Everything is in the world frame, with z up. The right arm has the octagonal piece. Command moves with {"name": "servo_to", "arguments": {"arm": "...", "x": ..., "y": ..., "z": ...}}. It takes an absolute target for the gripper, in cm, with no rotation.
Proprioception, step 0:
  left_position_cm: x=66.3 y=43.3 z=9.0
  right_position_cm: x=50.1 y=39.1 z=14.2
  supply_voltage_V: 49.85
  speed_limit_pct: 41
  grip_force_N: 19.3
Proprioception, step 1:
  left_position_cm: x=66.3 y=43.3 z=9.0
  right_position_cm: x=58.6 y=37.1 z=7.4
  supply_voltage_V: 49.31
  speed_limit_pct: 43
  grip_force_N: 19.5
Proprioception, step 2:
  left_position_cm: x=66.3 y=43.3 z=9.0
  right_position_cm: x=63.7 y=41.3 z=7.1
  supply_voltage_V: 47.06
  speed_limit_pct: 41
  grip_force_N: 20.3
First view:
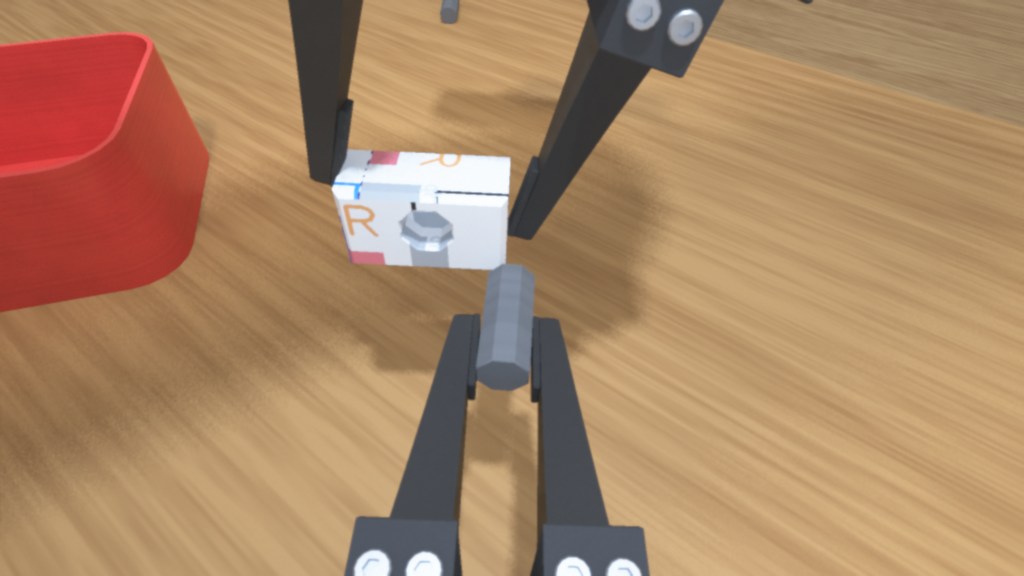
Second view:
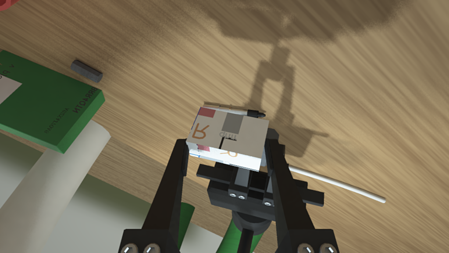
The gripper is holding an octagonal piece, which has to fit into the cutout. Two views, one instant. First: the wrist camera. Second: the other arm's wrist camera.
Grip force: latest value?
20.3 N
